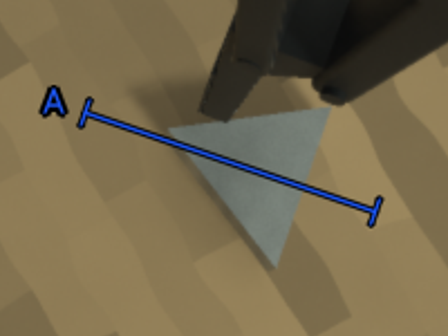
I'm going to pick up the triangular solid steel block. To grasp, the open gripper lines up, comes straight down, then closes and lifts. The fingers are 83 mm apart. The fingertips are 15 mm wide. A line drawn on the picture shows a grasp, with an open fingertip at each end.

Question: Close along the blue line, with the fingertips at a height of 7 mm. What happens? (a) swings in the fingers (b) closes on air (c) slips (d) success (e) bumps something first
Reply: d
